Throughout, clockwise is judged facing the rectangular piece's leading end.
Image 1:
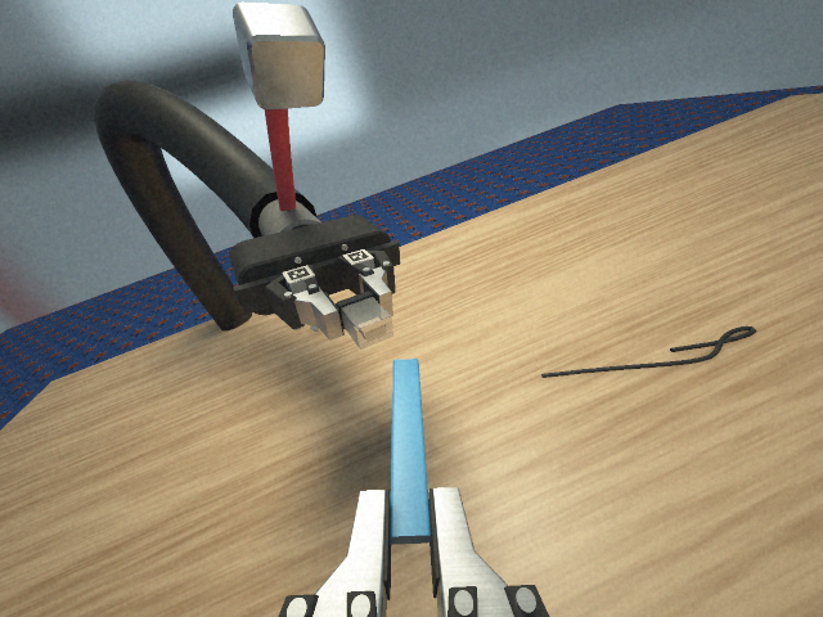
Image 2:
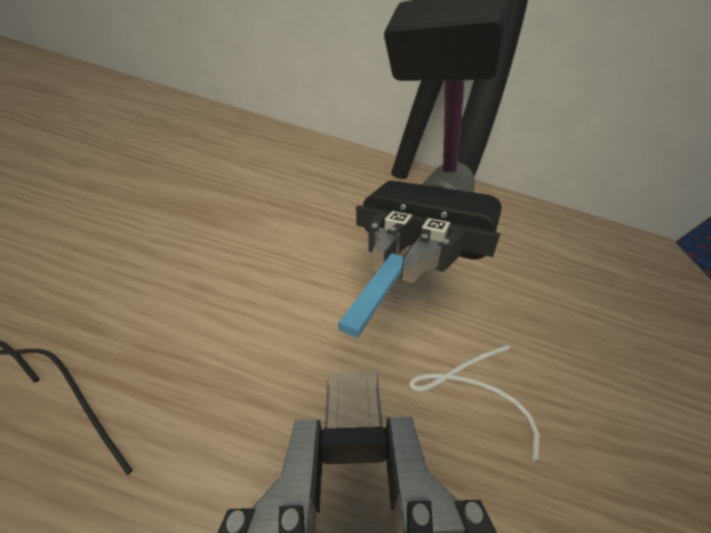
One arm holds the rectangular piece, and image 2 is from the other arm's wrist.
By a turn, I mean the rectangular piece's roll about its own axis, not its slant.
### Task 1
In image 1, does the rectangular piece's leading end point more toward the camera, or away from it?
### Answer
Away
